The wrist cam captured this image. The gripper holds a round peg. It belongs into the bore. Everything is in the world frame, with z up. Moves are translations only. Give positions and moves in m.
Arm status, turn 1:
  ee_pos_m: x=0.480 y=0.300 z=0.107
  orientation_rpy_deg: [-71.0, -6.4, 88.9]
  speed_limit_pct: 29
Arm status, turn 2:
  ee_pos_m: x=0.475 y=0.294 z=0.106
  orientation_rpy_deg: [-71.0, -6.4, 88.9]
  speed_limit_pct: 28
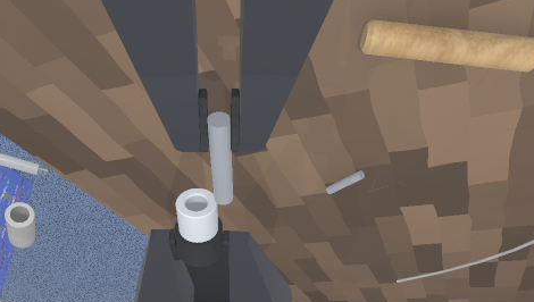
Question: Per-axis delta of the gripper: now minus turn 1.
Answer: x=-0.005 y=-0.006 z=-0.001
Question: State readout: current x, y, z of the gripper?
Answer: x=0.475 y=0.294 z=0.106
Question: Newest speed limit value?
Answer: 28%
